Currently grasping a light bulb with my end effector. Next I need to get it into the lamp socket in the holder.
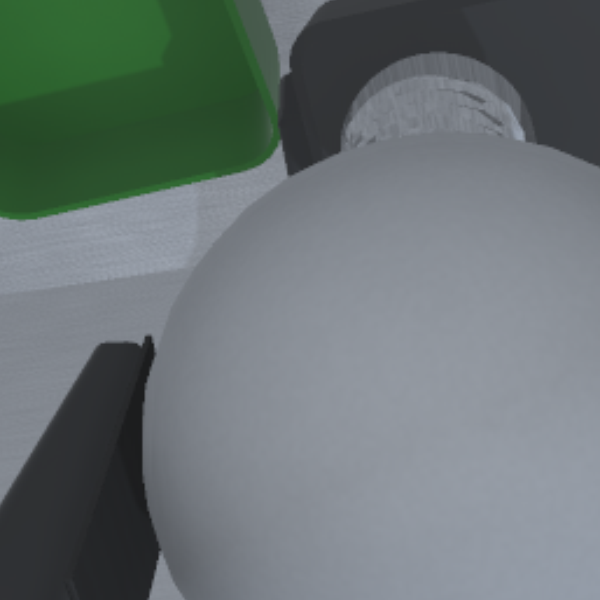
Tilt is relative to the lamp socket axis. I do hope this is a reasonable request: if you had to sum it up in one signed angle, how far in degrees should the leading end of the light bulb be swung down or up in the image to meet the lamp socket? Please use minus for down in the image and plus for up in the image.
-10°

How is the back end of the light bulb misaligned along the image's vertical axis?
Tilted down

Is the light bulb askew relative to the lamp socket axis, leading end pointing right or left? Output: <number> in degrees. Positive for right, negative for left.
-1

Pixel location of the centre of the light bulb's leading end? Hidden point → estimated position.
[433, 163]

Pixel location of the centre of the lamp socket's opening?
[438, 154]

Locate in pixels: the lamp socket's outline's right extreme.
[535, 154]

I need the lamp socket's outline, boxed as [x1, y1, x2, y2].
[340, 52, 536, 248]

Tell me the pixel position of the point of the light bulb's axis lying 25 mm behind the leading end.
[438, 256]

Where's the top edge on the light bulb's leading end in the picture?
[433, 77]

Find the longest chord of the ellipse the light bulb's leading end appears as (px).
173

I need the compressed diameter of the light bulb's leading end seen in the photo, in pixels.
160

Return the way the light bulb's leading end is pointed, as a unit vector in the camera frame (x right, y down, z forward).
[-0.03, -0.62, 0.79]

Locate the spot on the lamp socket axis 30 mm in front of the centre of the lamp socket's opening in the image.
[441, 220]

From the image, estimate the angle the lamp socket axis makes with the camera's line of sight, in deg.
14

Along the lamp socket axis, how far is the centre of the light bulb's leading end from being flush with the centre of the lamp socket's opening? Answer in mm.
Unclear when looking along the axis: probably 0 to 11 mm. A side view would settle it.

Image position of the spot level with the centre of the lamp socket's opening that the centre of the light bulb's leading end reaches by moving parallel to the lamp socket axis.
[432, 154]

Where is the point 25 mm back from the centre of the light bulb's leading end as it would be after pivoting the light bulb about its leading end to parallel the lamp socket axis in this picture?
[434, 219]

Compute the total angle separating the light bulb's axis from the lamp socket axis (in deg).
11
